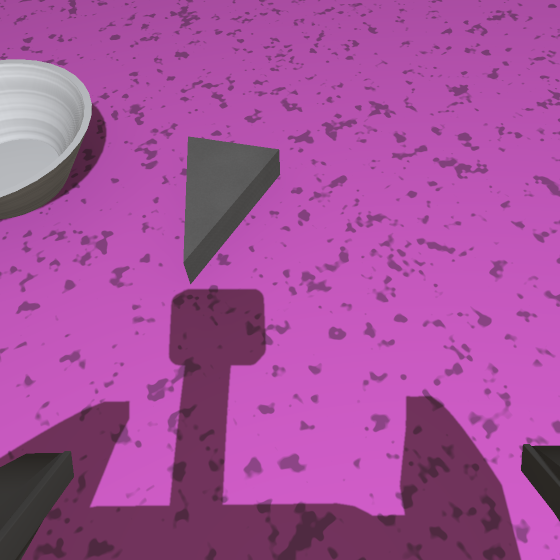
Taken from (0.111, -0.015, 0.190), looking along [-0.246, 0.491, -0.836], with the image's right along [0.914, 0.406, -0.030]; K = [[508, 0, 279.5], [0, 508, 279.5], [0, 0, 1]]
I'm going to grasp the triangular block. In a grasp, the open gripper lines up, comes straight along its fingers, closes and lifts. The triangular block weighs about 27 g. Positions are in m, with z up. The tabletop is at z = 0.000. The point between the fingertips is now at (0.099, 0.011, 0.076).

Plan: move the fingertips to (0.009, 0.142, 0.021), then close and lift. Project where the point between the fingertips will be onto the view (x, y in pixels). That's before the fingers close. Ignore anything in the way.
(229, 152)

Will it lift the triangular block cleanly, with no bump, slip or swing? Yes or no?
No

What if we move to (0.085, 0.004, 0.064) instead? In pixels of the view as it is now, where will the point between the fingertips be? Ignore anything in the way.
(227, 475)

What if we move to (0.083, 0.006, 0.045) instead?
(233, 483)
